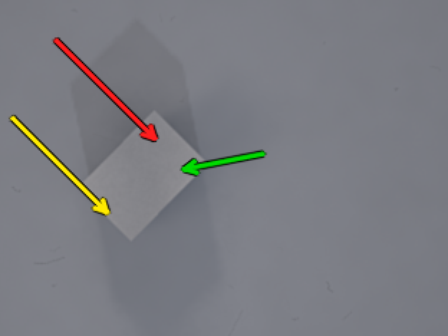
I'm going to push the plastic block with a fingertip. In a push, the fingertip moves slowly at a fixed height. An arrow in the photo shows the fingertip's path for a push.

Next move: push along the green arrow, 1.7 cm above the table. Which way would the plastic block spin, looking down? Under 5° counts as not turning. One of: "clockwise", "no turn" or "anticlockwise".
no turn
